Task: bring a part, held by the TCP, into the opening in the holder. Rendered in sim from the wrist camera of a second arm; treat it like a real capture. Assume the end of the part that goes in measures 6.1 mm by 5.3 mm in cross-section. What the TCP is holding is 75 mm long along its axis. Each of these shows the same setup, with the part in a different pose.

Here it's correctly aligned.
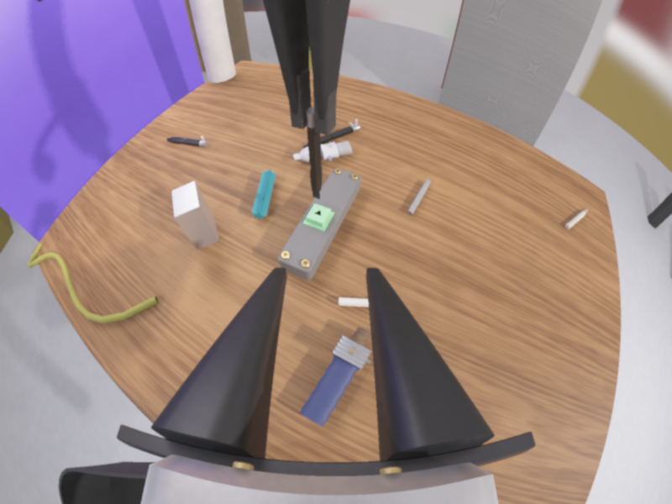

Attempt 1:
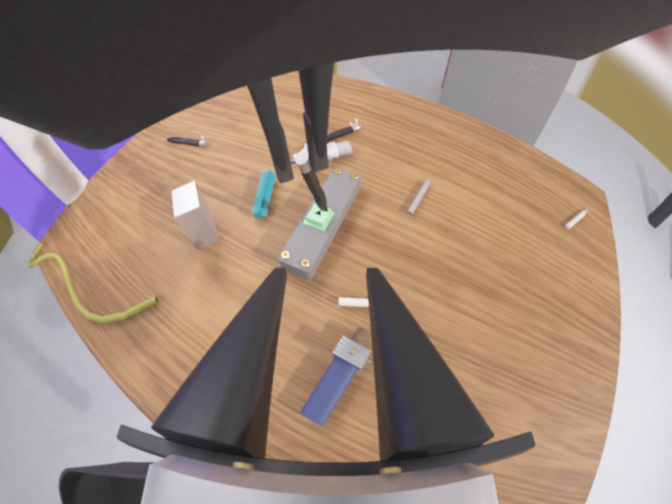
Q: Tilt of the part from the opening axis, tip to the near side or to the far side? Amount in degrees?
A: Far side, 15.8 degrees

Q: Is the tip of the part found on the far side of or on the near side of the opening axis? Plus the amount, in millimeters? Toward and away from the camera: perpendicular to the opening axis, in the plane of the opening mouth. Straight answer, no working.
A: Near side, 3 mm
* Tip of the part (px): (325, 209)
